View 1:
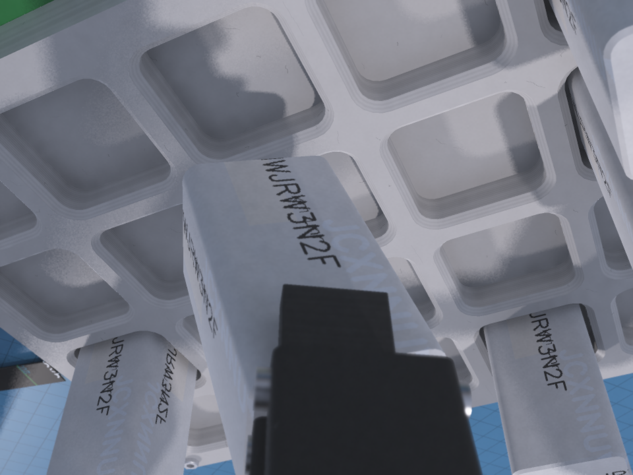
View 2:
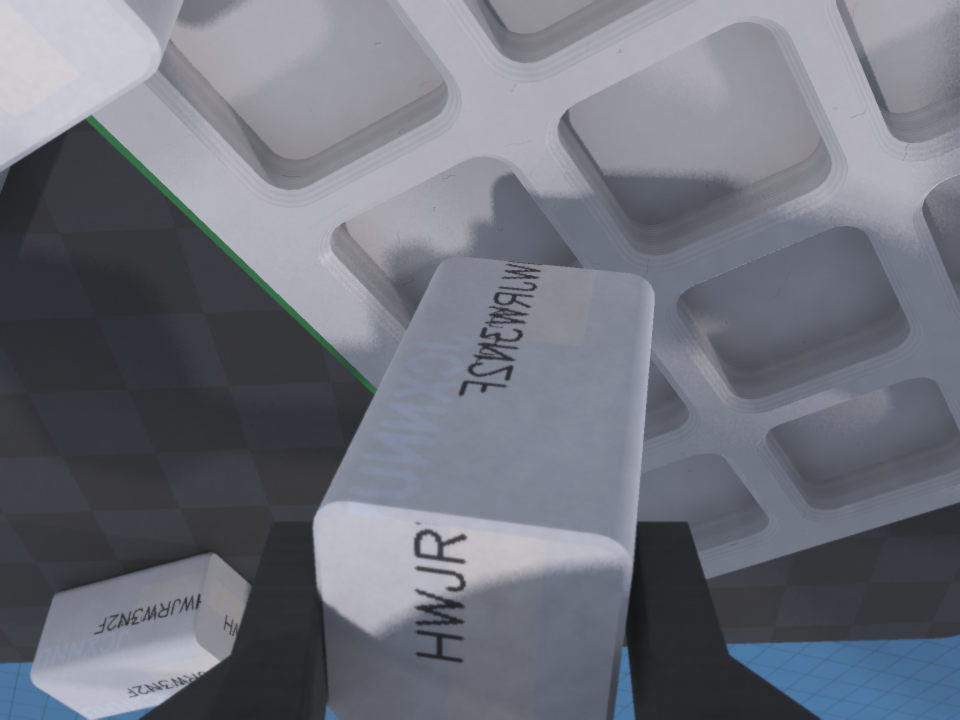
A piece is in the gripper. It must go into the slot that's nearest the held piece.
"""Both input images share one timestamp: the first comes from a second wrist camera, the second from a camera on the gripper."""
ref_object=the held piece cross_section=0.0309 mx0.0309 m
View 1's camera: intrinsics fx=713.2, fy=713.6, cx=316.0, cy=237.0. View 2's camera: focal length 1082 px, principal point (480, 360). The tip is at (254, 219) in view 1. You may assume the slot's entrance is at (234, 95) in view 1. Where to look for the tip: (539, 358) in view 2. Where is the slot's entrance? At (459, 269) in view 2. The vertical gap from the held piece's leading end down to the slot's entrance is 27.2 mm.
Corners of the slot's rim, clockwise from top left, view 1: (127, 63), (266, 3), (332, 124), (208, 169)
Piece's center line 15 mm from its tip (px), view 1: (272, 262)
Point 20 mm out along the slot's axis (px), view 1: (226, 151)
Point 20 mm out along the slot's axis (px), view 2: (458, 356)
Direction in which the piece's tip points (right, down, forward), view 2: [0.17, -0.49, 0.85]
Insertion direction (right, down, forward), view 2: [0.00, -0.73, 0.68]
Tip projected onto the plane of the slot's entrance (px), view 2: (533, 237)
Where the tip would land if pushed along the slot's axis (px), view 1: (261, 139)

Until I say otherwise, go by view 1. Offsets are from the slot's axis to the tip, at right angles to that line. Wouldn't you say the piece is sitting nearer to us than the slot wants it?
No

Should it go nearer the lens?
Yes

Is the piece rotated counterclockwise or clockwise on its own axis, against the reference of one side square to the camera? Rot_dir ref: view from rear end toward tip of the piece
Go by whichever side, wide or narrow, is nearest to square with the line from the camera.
Clockwise

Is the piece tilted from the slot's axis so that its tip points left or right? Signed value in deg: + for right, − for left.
-16

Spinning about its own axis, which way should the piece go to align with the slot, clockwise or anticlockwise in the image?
It should go anticlockwise.

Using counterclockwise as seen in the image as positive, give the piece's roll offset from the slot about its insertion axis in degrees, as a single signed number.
-32

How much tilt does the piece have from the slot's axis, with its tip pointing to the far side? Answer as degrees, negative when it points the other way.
+11

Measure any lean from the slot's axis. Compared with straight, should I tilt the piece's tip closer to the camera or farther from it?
Closer to the camera.

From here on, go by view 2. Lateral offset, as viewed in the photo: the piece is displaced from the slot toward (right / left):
Right

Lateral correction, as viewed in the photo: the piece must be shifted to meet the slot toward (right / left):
Left
